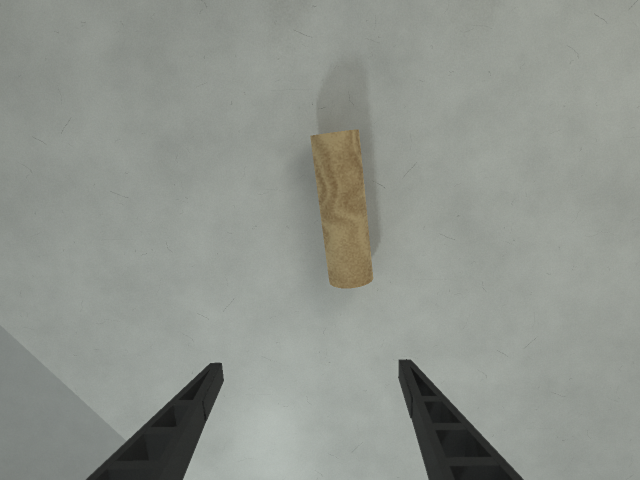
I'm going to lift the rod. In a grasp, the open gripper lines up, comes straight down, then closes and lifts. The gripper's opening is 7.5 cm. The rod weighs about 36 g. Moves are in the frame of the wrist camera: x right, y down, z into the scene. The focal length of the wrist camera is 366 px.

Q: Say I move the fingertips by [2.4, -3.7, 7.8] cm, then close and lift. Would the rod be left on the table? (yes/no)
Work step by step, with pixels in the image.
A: Open fingertips: [292, 269] and [409, 266]
Their height above the table: 1.5 cm
Way in: clear.
The fingers overlap it by 1.3 cm from their tips.
Width at the pads: 2.8 cm
Once gripped, the pads press on it about 5° from head-on.
Weight: about 36 g
Center of mass: [343, 209], 3.8 cm horizontally from the middle of where it's gripped
The pads can hold that.
Answer: no
